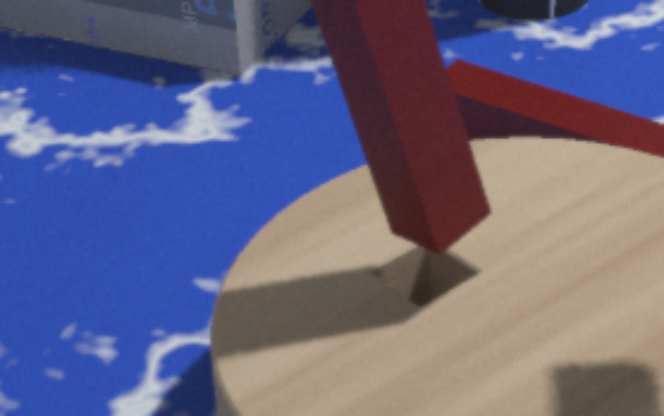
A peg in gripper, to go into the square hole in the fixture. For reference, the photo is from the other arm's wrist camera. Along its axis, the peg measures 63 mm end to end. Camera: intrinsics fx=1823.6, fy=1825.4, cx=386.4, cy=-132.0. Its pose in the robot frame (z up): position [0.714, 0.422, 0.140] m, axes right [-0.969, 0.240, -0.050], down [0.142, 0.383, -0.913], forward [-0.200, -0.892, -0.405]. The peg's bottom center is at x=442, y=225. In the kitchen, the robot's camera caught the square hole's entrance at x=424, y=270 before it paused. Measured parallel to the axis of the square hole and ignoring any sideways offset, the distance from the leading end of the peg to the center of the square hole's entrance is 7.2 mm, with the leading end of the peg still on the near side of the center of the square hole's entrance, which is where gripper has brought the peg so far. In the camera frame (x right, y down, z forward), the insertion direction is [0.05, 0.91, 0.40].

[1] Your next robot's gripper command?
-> Swing the peg's back end 13 degrees to the right, pivoting on its bottom. Shift the peg 2 mm to the left and 2 mm away from the viewer. Then push it straight in.

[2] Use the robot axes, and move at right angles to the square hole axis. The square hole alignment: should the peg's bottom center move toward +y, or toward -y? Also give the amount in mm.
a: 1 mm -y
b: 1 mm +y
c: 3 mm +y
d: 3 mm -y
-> d

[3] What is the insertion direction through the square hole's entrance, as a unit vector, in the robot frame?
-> [0.00, 0.00, -1.00]

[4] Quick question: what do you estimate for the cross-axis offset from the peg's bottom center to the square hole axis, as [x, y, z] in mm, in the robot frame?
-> [1.6, -2.5, 0.0]

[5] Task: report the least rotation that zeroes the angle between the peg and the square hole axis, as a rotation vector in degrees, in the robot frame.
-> [-3, -13, 0]

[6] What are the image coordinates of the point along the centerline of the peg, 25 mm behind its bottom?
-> x=377, y=29

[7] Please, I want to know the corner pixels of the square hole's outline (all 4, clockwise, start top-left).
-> x=369, y=269, x=428, y=237, x=479, y=271, x=420, y=304

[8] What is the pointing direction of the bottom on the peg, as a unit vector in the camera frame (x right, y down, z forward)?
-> [0.28, 0.88, 0.39]

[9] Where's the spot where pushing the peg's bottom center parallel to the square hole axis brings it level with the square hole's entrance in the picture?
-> x=444, y=281
